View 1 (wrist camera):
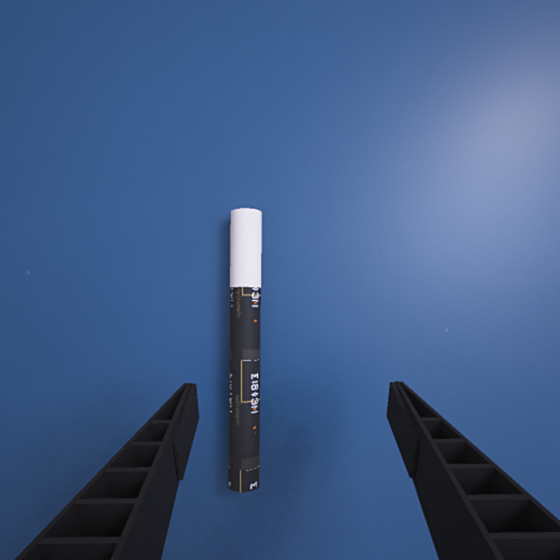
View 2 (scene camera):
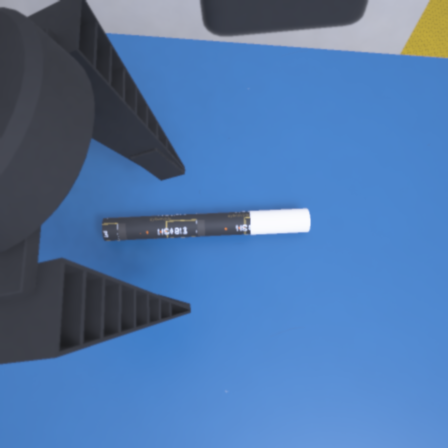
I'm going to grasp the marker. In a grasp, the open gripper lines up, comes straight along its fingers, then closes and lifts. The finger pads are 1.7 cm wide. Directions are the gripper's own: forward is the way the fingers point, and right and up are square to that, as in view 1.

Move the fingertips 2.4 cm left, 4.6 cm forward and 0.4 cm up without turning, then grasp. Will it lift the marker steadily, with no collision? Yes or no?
Yes

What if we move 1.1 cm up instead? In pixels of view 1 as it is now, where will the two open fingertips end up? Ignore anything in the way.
[195, 377] and [390, 375]
